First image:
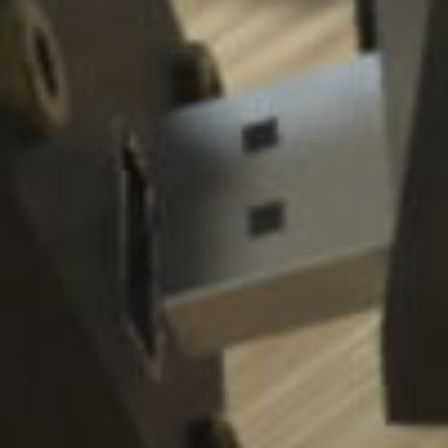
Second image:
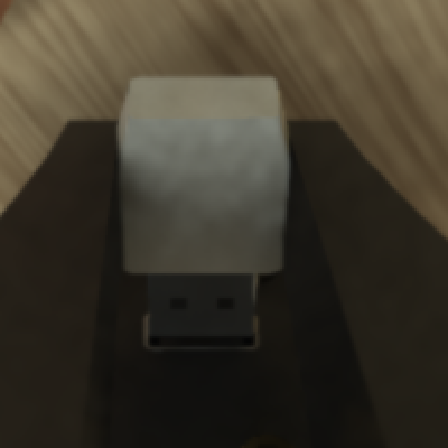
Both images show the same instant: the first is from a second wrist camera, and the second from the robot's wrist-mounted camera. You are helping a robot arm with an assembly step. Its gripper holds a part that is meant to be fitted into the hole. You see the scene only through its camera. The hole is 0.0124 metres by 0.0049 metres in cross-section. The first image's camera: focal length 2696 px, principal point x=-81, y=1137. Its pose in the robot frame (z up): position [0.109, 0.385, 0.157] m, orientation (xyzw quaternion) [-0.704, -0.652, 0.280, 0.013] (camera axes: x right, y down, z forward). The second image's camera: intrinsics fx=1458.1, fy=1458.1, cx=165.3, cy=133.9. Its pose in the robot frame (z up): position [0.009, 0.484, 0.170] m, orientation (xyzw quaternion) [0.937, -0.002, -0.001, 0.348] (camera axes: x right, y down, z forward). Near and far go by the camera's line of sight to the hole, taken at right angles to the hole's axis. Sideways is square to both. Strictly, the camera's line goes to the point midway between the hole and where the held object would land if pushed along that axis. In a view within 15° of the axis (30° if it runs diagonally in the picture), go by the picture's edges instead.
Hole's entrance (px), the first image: x=137, y=246
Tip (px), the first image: x=164, y=239
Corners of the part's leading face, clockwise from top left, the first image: x=146, y=117, x=173, y=178, x=182, y=363, x=155, y=305
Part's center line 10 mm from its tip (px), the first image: x=361, y=184
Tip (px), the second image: x=201, y=322
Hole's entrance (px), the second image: x=201, y=331
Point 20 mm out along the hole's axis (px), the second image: x=203, y=206
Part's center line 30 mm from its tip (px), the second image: x=203, y=125
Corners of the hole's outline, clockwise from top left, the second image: x=148, y=315, x=253, y=315, x=255, y=347, x=147, y=347
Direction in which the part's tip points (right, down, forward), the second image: [0.01, 0.76, 0.65]
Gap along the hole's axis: 1.4 mm
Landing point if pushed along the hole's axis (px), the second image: x=201, y=330
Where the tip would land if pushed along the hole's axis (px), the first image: x=138, y=247
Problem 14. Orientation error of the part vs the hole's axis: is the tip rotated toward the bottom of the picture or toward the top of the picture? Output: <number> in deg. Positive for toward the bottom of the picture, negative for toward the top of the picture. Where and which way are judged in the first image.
0
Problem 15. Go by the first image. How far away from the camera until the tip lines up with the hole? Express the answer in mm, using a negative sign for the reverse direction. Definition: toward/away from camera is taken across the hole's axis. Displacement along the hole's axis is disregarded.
-0.1
